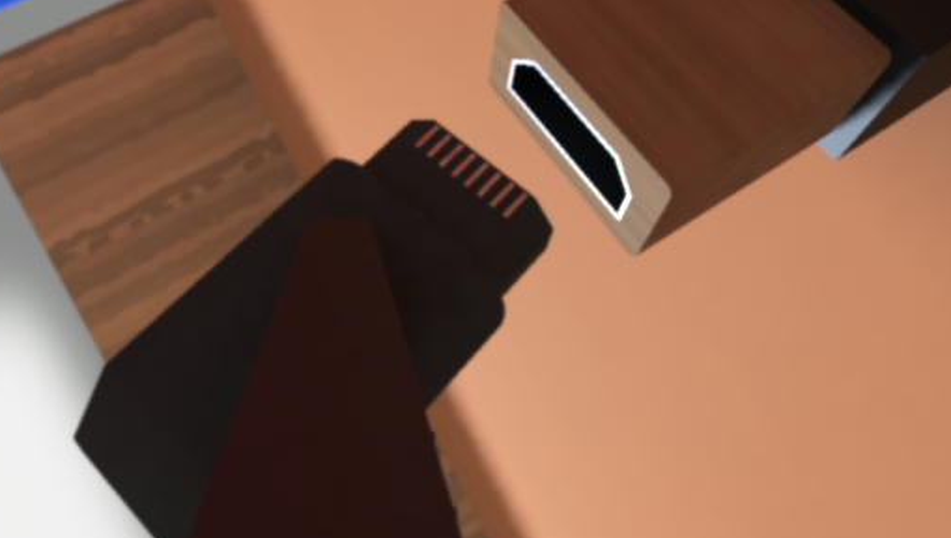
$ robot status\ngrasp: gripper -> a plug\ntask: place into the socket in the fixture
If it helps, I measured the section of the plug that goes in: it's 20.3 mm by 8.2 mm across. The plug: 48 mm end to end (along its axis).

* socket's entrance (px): (567, 129)
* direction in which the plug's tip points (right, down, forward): [0.69, -0.62, 0.38]
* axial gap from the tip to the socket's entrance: 12.3 mm
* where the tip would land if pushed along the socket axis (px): (568, 124)

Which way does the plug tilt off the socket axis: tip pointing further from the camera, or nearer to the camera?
further

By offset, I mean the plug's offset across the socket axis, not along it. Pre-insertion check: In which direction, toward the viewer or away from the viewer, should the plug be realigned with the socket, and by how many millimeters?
Away from the viewer, 1.0 mm

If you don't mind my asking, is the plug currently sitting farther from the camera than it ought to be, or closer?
closer

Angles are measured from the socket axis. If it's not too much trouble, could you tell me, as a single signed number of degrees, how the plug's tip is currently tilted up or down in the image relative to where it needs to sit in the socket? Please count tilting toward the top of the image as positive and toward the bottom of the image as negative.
+14°

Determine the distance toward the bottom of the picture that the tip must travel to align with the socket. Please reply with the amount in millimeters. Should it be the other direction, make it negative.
0.4

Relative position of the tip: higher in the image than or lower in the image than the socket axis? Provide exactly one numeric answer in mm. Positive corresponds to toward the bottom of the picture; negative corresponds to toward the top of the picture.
-0.4
